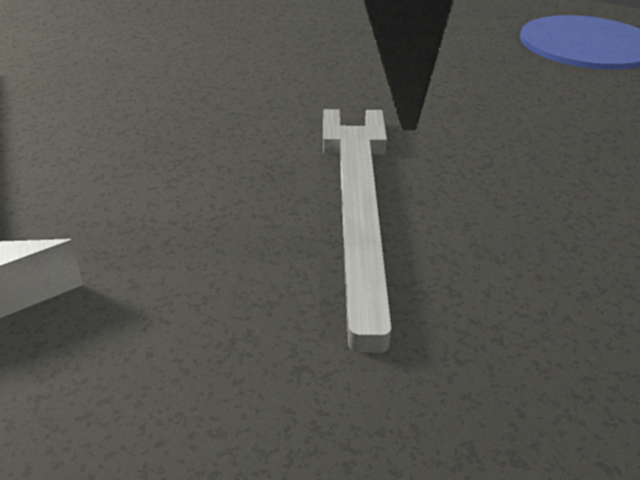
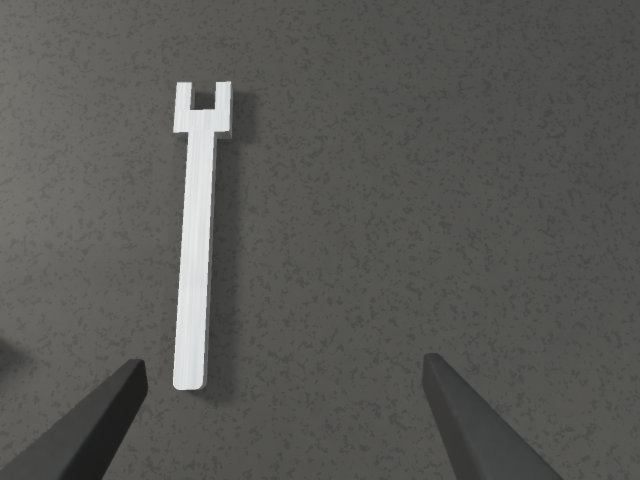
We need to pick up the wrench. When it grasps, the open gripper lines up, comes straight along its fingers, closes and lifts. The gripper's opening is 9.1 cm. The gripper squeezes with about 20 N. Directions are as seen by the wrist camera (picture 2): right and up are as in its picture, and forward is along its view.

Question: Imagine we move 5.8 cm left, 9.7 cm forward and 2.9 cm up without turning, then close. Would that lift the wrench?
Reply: Yes

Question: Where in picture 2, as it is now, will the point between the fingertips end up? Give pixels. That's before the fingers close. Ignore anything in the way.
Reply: [191, 266]

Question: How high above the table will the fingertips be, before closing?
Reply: 0.9 cm

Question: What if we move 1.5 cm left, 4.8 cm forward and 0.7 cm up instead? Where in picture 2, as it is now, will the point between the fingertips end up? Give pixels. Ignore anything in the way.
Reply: [258, 324]

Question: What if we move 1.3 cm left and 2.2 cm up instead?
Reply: [246, 304]

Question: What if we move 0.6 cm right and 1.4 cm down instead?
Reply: [304, 415]
